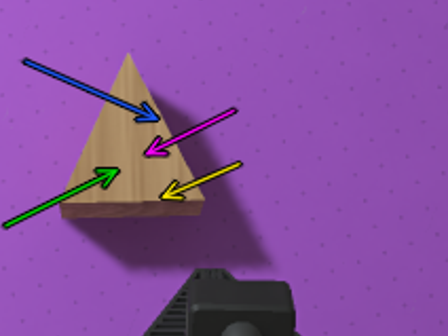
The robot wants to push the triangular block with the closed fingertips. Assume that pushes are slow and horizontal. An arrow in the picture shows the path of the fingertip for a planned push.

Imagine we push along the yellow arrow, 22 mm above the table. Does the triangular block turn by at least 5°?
Yes.
